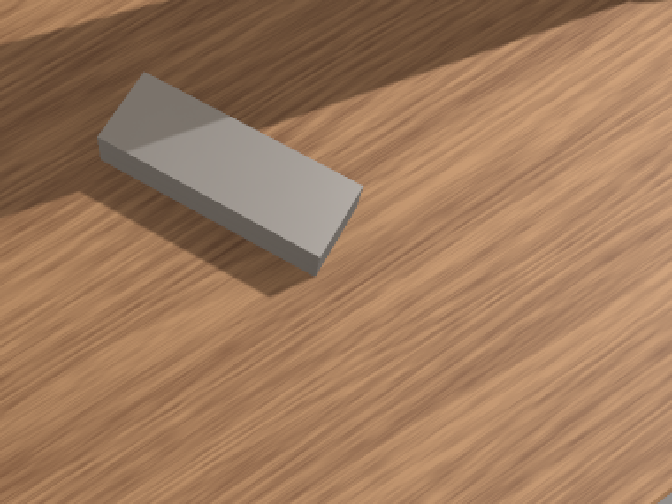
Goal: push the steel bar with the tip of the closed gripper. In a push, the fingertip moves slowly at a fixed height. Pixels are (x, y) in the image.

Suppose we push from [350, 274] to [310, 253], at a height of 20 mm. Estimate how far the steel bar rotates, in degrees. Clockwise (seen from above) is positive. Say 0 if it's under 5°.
0
